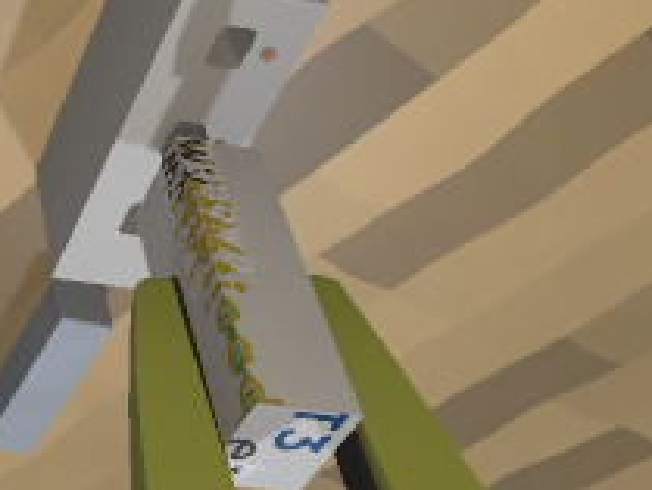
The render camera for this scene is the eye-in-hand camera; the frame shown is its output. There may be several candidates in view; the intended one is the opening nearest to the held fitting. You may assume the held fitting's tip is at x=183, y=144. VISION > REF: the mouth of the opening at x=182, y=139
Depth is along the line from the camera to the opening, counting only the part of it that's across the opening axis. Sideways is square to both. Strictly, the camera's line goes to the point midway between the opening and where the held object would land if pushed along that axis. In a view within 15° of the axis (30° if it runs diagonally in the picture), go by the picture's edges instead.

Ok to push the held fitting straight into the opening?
Yes. It's lined up and straight, so slide it straight in.
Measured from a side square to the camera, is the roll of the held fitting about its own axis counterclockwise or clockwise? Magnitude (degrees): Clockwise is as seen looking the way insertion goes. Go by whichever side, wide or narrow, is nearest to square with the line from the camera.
clockwise, 34°
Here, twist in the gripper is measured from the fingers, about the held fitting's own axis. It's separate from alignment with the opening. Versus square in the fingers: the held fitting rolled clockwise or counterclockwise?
clockwise
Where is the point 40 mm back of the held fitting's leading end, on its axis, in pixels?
x=255, y=376
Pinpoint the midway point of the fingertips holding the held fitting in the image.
x=229, y=288
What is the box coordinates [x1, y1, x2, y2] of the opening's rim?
[156, 119, 208, 159]
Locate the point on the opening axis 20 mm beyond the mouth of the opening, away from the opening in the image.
x=214, y=242
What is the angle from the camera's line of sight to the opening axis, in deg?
45°
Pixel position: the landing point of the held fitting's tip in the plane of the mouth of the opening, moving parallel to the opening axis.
x=182, y=140
